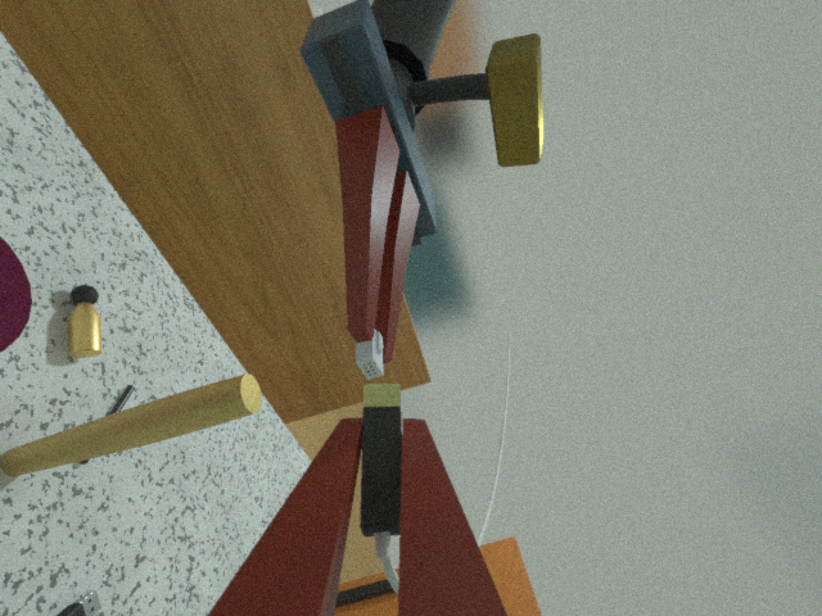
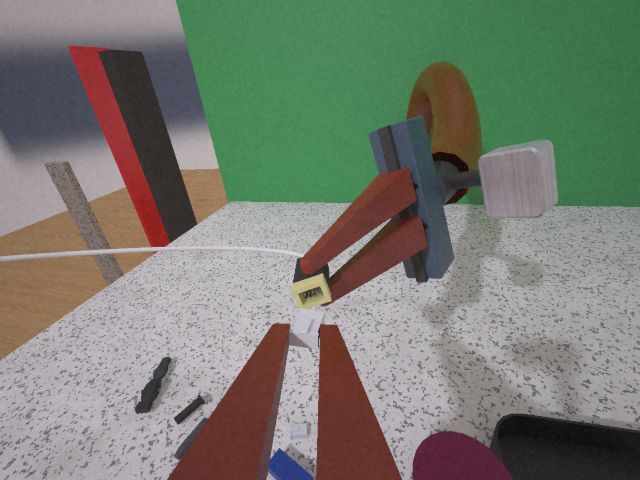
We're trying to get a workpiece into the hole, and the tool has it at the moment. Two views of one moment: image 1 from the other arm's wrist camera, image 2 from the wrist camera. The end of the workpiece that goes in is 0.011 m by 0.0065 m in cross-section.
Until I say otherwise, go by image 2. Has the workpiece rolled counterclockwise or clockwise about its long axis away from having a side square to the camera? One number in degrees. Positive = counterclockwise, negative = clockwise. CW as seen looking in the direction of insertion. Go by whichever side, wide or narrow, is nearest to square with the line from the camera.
17
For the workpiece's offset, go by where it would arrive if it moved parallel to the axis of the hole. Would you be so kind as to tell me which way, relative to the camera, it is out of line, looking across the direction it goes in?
Away from the camera
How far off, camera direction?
4.4 mm too far from the camera.
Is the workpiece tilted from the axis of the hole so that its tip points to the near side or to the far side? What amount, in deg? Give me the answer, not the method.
Near side, 6°
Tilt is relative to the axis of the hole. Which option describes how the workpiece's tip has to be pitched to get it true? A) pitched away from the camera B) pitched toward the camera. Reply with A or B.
A
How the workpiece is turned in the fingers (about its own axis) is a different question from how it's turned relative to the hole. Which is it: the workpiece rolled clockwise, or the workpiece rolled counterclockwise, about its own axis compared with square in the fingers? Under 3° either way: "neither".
neither
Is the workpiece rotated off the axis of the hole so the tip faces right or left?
Right
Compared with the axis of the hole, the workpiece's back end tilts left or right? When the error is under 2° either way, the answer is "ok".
Left
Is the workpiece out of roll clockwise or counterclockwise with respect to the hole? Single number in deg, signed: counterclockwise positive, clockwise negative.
-21
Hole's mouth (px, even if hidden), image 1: (382, 393)
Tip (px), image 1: (369, 369)
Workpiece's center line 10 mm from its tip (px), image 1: (369, 349)
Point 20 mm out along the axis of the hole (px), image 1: (381, 344)
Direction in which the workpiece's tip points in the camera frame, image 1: [0.08, 0.64, -0.76]
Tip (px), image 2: (312, 315)
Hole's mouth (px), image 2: (311, 295)
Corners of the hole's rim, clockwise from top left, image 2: (297, 293), (320, 286), (325, 298), (303, 305)
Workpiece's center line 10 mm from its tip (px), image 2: (307, 329)
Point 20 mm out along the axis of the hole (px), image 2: (310, 318)
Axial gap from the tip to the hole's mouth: 10.1 mm
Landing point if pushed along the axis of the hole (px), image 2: (313, 304)
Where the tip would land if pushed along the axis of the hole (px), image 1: (369, 395)
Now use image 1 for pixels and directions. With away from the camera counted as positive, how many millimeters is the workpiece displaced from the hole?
0.8 mm
